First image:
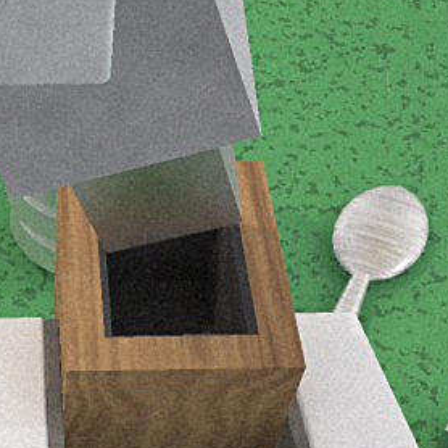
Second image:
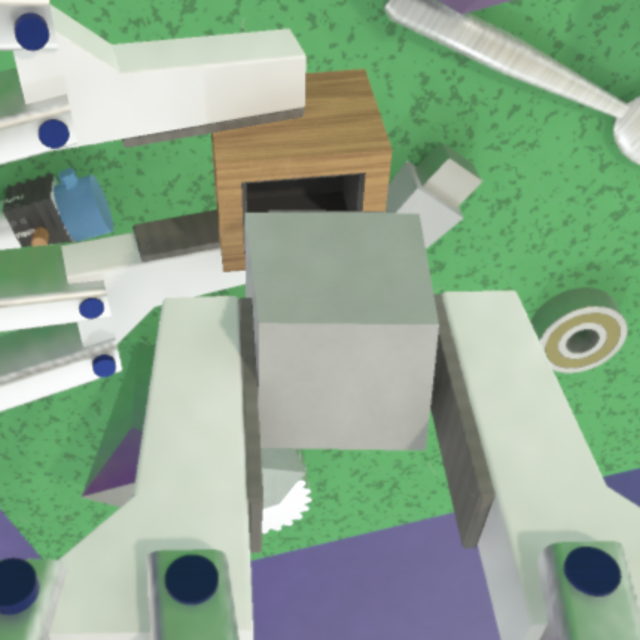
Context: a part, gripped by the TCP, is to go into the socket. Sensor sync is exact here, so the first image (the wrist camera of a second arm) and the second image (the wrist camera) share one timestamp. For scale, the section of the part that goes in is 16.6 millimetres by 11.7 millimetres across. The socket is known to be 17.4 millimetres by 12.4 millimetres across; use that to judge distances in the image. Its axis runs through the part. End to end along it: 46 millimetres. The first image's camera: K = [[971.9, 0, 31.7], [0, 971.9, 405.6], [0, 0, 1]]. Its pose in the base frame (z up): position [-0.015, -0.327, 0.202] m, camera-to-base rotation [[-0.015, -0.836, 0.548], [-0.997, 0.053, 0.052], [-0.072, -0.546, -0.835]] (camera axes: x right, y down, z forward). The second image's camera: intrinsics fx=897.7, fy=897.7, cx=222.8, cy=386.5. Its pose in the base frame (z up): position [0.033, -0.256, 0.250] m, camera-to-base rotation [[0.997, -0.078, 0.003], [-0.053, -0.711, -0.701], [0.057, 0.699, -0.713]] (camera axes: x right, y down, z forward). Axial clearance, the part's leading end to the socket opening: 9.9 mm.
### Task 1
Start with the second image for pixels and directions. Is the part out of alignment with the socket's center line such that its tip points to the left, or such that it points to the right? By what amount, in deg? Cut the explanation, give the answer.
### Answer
right, 1°
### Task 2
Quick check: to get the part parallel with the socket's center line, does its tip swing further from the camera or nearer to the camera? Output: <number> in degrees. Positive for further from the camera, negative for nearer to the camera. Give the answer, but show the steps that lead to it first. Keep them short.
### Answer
If it were straight, the part would be seen about 41° from end-on
It's seen about 19° from end-on
Its back end leans 41 - 19 = 22° nearer to the camera, so its tip points further from the camera
=> -22
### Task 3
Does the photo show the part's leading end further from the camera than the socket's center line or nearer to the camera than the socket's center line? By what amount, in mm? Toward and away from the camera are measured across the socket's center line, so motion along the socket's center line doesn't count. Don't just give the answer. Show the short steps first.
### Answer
The second image: tip at (324, 247), socket at (302, 214)
The first image: tip at (168, 165), socket at (171, 257)
Let g be the gap along the axis, d the offset away from the second image's camera, and s the offset to the right in the second image
s ≈ 2.2 mm
In the second image it looks 5.4 mm out along the axis: 0.62 g + 0.79 d - 0.01 s = 5.4
In the first image it looks -1.6 mm across the axis (right is positive): 0.92 d - 0.39 s = -1.6
Solving: g = 9.8 mm, d = -0.8 mm
=> nearer, 0.8 mm
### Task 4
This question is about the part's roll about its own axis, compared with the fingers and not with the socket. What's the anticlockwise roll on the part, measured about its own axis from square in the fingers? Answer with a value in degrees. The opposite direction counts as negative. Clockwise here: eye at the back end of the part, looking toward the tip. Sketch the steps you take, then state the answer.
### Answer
Across its tip, its midline runs from (271, 247) to (377, 248)
Square in the fingers, that would run from (271, 247) to (377, 247)
So it's rolled about 0°
=> 0
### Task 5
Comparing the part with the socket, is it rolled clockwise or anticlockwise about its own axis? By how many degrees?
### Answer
clockwise, 2°
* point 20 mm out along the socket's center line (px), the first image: (200, 85)
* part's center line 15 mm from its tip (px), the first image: (119, 40)
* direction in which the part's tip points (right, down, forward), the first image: [0.37, 0.43, 0.83]
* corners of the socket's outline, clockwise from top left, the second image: (246, 186), (360, 177), (355, 241), (248, 249)
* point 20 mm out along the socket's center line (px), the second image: (320, 301)
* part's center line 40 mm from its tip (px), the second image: (341, 365)
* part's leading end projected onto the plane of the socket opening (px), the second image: (315, 207)
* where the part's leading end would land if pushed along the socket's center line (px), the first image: (157, 242)
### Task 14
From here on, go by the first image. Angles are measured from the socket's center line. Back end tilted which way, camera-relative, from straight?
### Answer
Toward the camera.
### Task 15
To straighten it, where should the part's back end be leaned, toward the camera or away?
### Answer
It should be leaned away from the camera.
